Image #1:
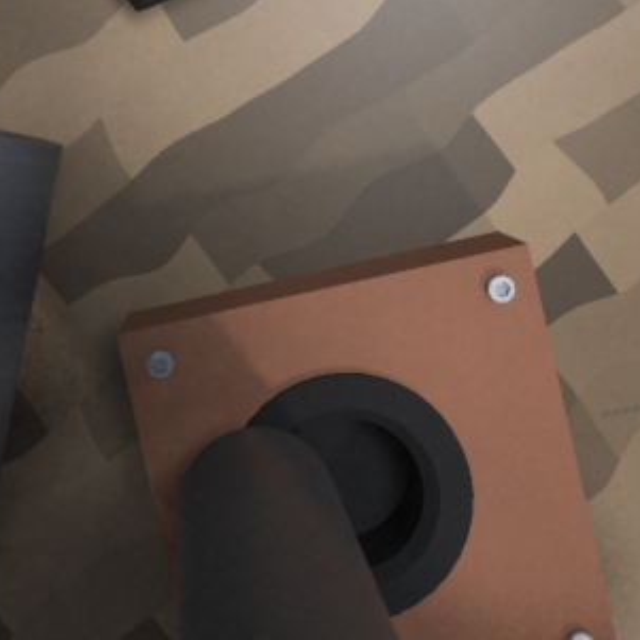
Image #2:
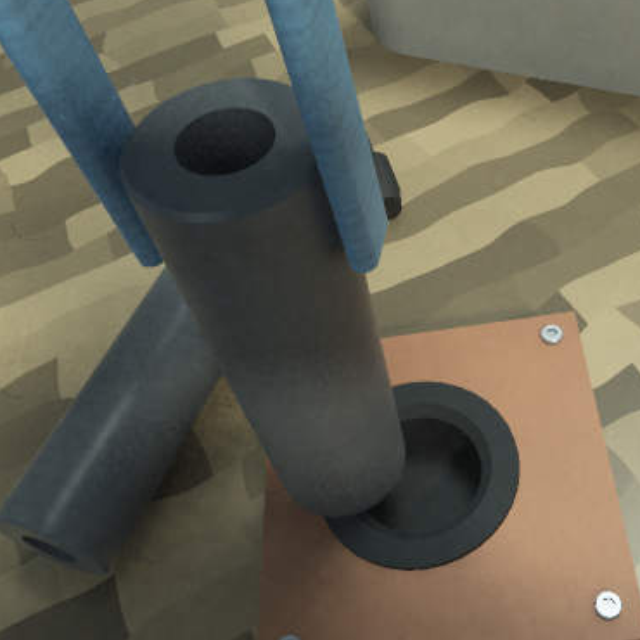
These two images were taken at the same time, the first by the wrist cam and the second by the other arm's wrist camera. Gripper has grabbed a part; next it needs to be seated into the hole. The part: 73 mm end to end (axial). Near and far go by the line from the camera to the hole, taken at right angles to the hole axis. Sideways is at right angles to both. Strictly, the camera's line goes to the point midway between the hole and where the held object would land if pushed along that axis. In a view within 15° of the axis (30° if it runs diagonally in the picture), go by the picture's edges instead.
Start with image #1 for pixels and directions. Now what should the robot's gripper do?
Swing the part's back end 2.8 deg to the left, pivoting on its tip. Shift the part 13 mm to the right and 3 mm further from the camera. Then guide it straight in.

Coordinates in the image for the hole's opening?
[348, 499]

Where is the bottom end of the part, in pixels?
[257, 505]

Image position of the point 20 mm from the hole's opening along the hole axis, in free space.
[365, 557]

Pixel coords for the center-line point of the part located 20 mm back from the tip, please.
[269, 564]

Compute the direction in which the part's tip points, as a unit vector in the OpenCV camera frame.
[-0.05, 0.00, 1.00]

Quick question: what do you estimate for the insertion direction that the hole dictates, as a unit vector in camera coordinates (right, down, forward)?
[0.00, 0.00, 1.00]

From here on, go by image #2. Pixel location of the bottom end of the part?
[342, 457]

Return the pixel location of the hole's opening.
[417, 467]

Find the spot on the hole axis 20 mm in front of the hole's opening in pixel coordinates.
[398, 410]

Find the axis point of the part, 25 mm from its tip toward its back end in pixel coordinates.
[314, 382]

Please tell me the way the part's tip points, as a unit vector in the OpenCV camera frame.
[0.05, 0.59, 0.81]

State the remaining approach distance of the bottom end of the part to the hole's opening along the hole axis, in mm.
2 mm

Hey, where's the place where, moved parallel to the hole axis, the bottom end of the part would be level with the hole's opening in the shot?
[345, 462]

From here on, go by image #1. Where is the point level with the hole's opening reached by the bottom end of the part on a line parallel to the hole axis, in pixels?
[256, 499]

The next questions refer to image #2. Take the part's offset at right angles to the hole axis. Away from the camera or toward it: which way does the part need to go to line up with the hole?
toward

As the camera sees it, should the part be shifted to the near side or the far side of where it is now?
the near side

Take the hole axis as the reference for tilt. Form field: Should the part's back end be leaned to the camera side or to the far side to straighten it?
The back end should be leaned 1.5° to the far side.

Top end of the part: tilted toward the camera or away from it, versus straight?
Toward
